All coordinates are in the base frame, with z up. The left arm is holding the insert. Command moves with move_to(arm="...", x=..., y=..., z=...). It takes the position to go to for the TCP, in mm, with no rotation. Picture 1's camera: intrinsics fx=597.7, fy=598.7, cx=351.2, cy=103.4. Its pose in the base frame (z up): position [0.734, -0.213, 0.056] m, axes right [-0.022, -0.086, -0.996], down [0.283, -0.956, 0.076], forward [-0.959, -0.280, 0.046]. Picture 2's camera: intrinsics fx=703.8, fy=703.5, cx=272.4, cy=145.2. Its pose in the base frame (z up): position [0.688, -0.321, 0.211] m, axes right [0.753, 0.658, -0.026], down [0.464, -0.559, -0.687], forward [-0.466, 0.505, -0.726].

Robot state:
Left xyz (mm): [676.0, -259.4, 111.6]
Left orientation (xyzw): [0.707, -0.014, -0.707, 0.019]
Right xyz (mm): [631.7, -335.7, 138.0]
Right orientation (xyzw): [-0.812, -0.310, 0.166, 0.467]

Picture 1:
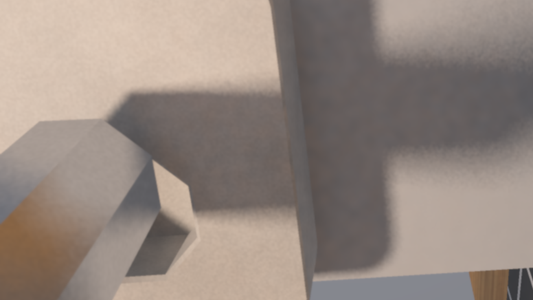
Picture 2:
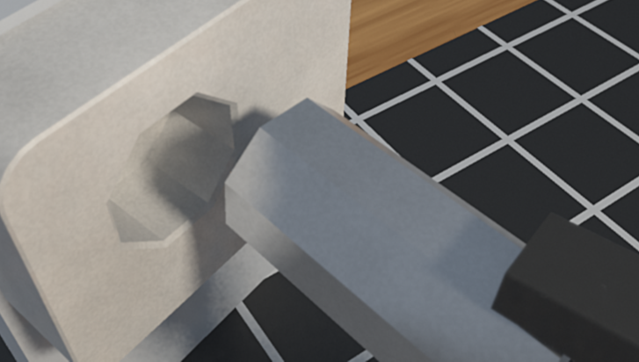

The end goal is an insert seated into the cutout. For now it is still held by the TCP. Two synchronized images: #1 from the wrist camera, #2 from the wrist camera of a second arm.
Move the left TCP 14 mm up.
move_to(arm="left", x=676.0, y=-259.4, z=125.6)

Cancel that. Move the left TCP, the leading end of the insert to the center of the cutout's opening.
move_to(arm="left", x=663.3, y=-273.1, z=111.7)
